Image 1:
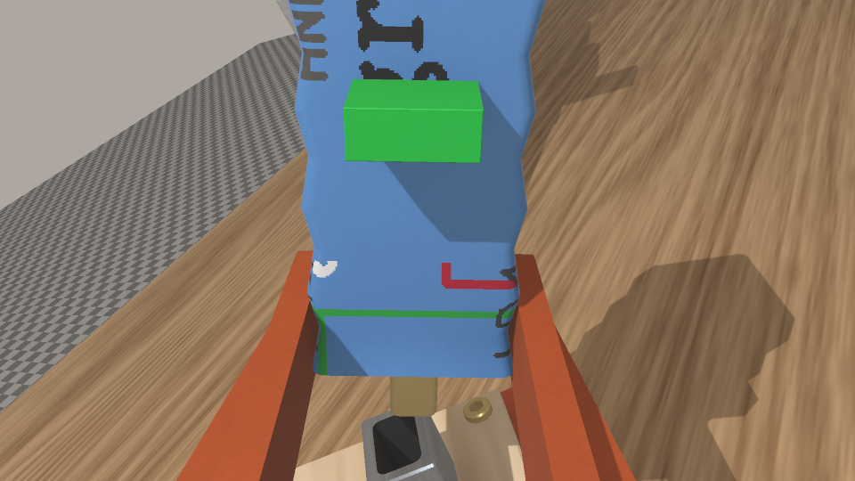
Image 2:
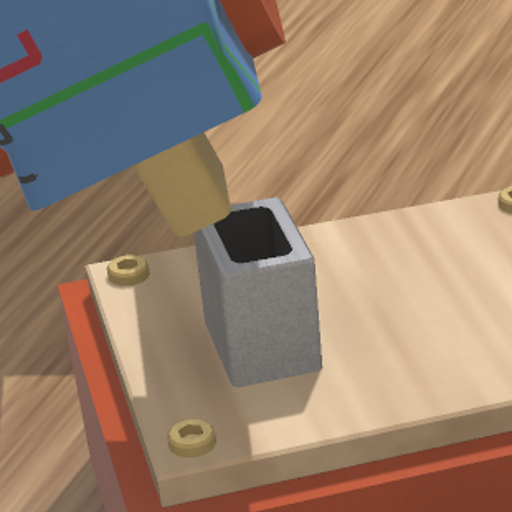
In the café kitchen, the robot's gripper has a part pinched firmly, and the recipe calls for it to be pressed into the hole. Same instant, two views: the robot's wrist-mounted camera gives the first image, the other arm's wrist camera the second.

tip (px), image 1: [414, 391]
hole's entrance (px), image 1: [396, 440]
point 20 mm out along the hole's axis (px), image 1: [350, 354]
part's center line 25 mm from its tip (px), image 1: [415, 265]
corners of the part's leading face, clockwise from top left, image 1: [394, 368], [435, 369], [435, 416], [391, 416]
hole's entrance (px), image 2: [251, 234]
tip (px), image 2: [201, 202]
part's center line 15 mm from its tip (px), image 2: [142, 102]
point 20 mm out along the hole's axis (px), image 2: [236, 88]
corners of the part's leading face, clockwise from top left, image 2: [171, 190], [223, 166], [231, 214], [177, 239]
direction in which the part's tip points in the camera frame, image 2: [0.37, 0.67, 0.65]
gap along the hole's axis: 6.8 mm
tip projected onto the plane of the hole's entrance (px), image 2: [206, 250]
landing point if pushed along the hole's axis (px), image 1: [428, 420]
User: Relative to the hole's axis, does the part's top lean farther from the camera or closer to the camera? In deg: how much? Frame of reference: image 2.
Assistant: 1.6° closer
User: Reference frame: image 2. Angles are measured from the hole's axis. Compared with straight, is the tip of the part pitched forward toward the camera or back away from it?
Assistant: The tip is pitched back away from the camera.
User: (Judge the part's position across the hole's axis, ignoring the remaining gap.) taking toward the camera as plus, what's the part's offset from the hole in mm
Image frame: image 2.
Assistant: +3.1 mm
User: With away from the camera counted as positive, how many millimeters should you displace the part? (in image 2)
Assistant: 3.1 mm
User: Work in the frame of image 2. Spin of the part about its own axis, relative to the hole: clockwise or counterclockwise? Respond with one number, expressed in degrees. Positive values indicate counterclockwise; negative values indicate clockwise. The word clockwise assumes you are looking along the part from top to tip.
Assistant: -8.5
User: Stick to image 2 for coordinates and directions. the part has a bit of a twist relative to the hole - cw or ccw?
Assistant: cw
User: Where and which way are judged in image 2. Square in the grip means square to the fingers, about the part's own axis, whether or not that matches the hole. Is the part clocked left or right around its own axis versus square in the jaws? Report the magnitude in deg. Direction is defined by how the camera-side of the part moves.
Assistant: 0.0°
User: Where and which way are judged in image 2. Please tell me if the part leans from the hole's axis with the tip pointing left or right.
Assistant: right
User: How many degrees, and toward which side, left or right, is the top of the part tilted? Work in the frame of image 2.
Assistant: 21.4 degrees, left
